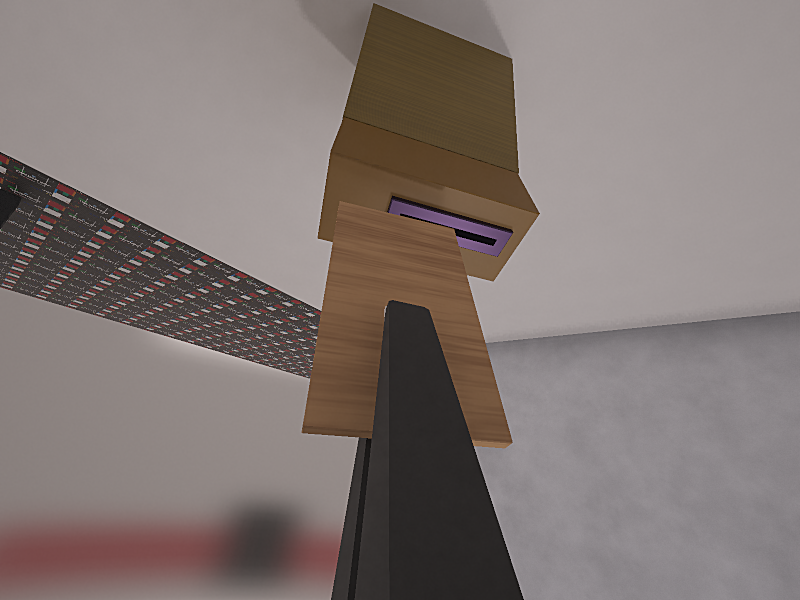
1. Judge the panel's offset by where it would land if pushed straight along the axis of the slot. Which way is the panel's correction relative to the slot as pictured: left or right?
Right
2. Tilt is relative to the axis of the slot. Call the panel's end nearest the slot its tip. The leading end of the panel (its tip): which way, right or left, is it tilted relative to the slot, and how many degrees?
Left, 3°
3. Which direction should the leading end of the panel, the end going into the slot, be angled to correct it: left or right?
right
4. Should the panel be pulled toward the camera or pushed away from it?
pushed
